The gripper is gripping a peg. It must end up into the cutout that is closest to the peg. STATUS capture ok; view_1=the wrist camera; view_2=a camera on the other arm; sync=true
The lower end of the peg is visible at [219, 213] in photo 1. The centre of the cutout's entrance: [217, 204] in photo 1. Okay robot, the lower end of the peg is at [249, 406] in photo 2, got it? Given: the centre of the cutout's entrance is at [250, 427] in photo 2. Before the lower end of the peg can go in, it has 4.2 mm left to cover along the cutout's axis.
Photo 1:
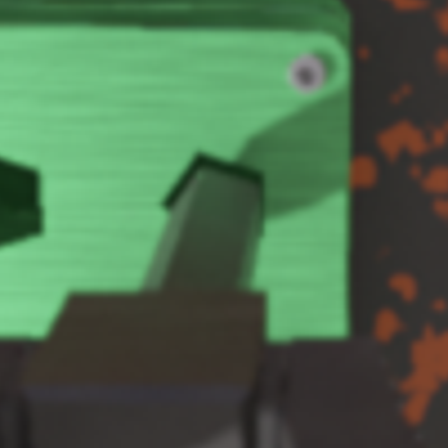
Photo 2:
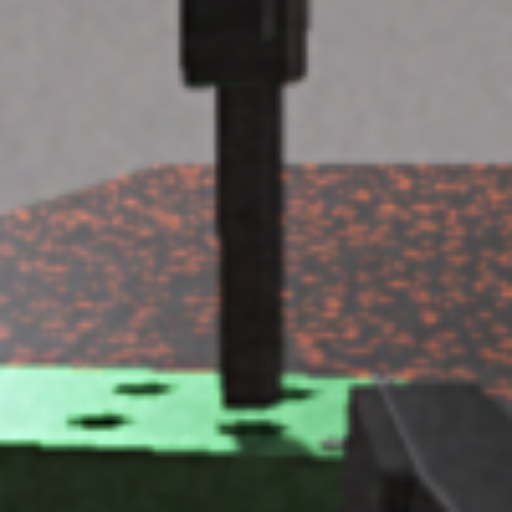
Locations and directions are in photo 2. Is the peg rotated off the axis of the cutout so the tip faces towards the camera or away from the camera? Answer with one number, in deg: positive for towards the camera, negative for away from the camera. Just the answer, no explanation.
0.0

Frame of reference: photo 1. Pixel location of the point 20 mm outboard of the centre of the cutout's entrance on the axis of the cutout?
[203, 248]

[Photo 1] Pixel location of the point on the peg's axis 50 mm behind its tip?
[180, 350]

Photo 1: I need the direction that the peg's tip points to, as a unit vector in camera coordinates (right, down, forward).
[-0.02, -0.39, 0.92]

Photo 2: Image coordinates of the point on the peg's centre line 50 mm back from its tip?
[246, 126]

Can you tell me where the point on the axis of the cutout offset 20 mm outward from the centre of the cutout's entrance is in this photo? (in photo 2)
[249, 319]

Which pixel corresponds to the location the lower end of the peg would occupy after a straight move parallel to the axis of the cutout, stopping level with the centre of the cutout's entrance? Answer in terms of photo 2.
[249, 428]

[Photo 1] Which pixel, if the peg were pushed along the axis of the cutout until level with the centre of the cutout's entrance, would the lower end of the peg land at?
[222, 204]

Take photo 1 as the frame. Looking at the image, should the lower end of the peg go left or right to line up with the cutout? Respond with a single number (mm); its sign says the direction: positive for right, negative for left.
-0.6
